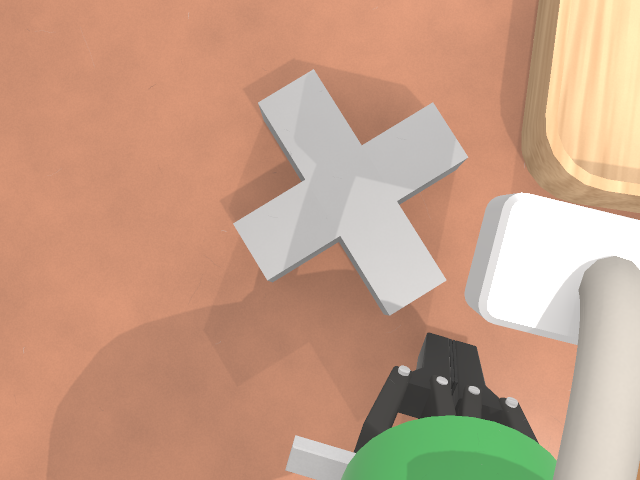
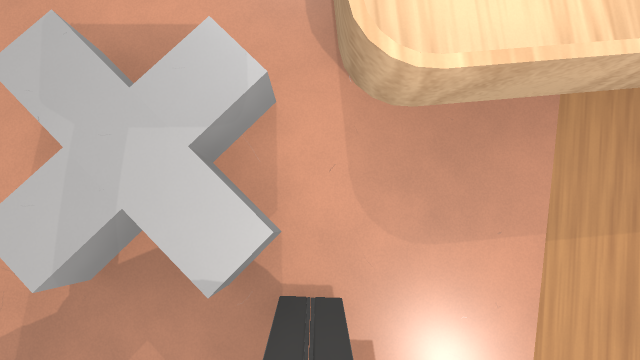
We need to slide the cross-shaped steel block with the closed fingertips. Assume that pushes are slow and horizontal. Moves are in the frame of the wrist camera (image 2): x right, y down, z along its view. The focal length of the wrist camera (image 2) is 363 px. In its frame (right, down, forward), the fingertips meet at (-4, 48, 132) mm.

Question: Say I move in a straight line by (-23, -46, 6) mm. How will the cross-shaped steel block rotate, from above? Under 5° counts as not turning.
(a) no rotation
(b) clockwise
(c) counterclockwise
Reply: c
